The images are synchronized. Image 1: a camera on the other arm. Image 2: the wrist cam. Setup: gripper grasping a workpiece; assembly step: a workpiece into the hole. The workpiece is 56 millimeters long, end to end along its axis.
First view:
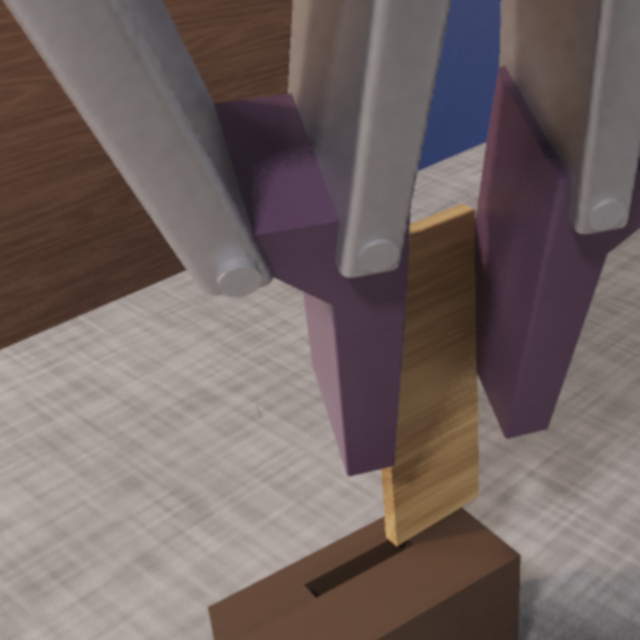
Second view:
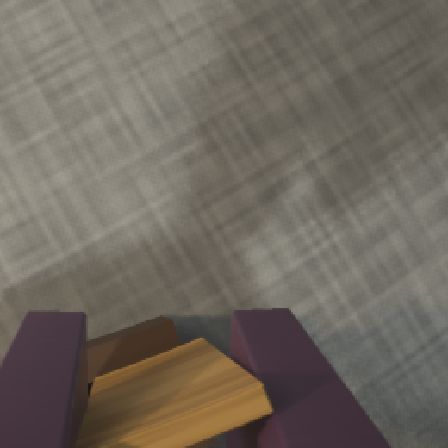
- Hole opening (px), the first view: (360, 564)
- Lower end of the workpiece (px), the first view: (433, 517)
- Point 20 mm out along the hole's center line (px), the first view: (352, 466)
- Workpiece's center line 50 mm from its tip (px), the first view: (422, 259)
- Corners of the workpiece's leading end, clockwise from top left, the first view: (386, 537), (468, 489), (479, 497), (396, 546)
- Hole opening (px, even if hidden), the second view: (59, 404)
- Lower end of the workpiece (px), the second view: (151, 366)
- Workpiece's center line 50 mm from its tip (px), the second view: (168, 425)
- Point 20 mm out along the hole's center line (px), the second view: (48, 424)
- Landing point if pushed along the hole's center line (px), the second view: (151, 366)
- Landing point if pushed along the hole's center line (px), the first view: (433, 519)
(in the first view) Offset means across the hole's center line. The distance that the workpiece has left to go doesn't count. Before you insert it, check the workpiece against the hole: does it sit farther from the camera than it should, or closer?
Farther
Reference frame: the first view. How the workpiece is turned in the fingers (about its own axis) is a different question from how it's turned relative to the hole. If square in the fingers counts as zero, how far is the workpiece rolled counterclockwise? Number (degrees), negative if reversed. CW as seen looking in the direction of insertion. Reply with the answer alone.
21.1
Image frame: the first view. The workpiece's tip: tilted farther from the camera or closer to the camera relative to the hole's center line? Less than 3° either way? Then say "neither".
neither
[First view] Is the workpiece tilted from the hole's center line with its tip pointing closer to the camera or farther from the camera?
Farther
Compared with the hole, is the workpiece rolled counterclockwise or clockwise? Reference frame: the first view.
Counterclockwise
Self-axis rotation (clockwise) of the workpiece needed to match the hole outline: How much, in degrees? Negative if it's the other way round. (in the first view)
1.9
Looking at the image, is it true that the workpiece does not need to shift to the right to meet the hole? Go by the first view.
Yes
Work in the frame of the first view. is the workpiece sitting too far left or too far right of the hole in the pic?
too far right
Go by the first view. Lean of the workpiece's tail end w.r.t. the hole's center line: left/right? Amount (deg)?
Left, 0.8°
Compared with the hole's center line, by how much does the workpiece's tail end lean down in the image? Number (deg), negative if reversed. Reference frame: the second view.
1.4
